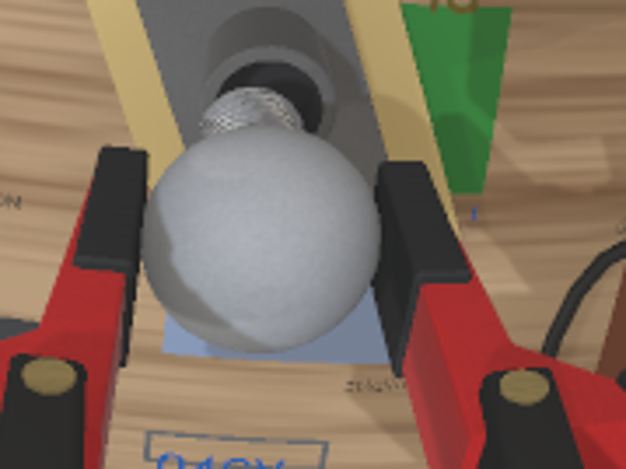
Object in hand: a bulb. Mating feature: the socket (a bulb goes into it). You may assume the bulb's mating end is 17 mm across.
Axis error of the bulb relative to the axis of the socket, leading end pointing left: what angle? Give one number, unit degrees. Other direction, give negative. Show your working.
Leading end at (251, 131)
50 mm back along its center line: (265, 294)
If it were straight, that would be at (254, 295)
The difference has a component of 10.7 px right
At about 8.67 px/mm, that's 10.7 / 8.67 = 1.2 mm
Its tail end leans asin(1.2 / 50) = 1° that way, so its leading end points left
Answer: 1

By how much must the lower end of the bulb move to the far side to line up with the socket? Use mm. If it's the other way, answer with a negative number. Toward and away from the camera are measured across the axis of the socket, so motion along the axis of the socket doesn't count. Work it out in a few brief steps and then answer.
Leading end at (251, 131), socket at (268, 110)
Gap along the axis ≈ 3.7 mm
Pushed straight in, it lands at (250, 122)
Its miss has a component of 11.1 px to the far side
Scale that way ≈ 5.41 px/mm
Offset = 11.1 / 5.41 = 2.1 mm
Answer: -2.1

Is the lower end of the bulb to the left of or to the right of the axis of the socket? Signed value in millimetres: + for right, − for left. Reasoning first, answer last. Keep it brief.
Leading end at (251, 131), socket at (268, 110)
Gap along the axis ≈ 3.7 mm
Pushed straight in, it lands at (250, 122)
Its miss has a component of 18.3 px left
Scale that way ≈ 6.06 px/mm
Offset = 18.3 / 6.06 = 3.0 mm
Answer: -3.0

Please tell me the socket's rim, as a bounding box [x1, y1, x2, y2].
[214, 60, 322, 158]

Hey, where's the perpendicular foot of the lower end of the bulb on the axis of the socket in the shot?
(269, 119)

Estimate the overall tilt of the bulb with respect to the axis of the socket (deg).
1
